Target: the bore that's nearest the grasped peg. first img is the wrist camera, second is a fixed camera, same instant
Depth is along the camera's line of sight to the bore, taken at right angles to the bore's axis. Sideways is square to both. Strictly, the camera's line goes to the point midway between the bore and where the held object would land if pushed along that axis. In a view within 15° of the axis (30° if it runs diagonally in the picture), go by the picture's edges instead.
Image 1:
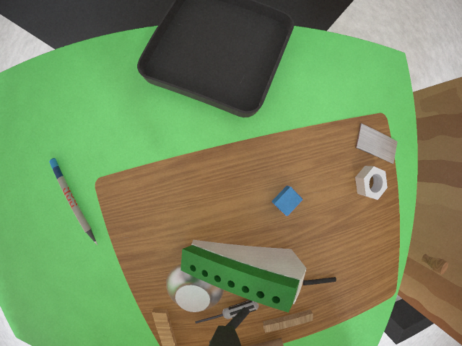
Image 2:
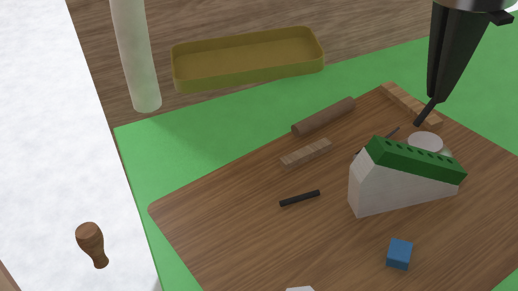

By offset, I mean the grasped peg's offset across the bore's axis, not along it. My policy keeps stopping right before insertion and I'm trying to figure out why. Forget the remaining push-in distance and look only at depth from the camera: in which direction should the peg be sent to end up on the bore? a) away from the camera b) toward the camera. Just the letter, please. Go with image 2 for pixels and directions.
b

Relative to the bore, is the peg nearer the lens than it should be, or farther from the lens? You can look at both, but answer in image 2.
Farther
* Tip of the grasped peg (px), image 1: [245, 310]
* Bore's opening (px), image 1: [260, 294]
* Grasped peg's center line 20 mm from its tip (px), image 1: [234, 323]
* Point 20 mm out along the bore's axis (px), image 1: [251, 304]
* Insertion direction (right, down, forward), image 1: [0.47, 0.01, 0.88]
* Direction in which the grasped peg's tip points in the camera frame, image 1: [0.47, 0.01, 0.88]
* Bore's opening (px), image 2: [399, 146]
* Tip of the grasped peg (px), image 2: [415, 125]
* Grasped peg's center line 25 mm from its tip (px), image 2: [430, 106]
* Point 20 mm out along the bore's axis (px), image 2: [410, 132]
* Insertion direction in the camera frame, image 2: [-0.44, 0.75, 0.49]
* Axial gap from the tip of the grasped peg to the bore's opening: 28.5 mm
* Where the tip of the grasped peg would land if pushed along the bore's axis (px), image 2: [399, 145]
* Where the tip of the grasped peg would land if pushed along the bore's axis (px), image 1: [258, 295]
